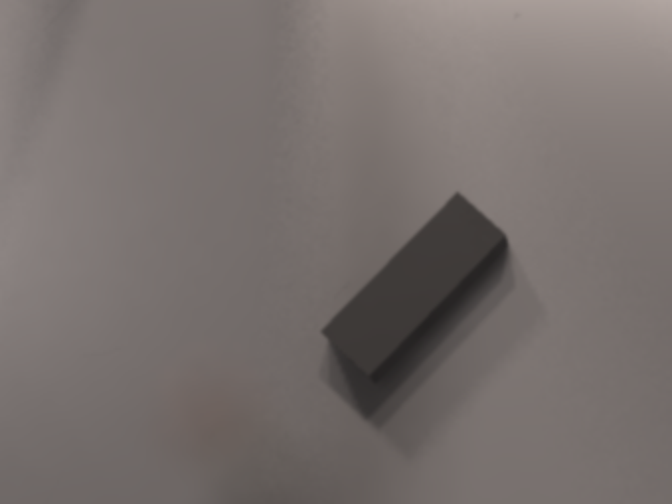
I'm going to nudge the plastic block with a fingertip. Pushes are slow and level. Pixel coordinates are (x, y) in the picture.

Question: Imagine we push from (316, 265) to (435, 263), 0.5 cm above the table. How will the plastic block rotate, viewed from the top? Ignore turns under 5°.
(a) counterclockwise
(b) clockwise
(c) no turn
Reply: b
